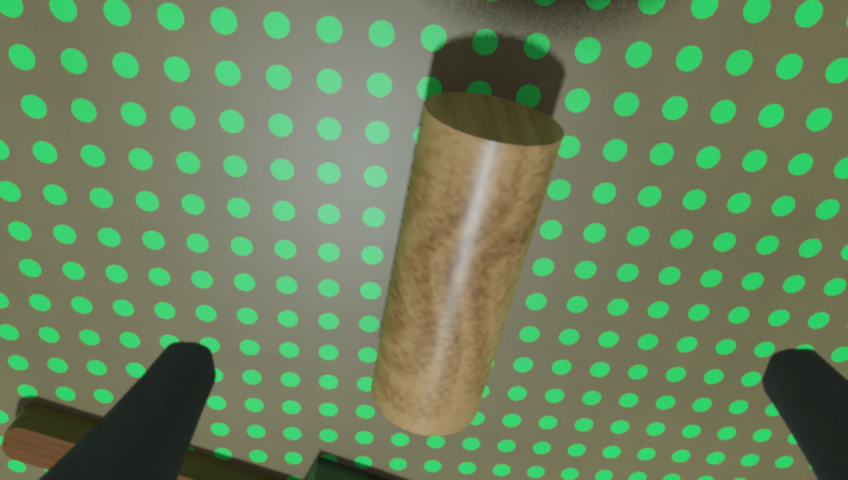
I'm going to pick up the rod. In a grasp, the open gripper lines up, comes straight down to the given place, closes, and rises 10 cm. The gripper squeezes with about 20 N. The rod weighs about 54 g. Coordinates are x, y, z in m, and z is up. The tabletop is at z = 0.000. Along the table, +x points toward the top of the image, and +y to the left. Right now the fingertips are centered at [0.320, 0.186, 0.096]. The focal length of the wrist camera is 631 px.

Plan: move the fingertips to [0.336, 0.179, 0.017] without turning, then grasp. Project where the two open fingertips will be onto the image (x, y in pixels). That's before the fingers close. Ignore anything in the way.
[327, 93] and [660, 97]

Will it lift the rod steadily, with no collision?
No

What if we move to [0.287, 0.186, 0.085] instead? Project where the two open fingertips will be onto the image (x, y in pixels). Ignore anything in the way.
[261, 456] and [689, 461]

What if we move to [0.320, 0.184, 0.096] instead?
[227, 363] and [779, 369]

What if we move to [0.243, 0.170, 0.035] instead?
[372, 422] and [648, 425]
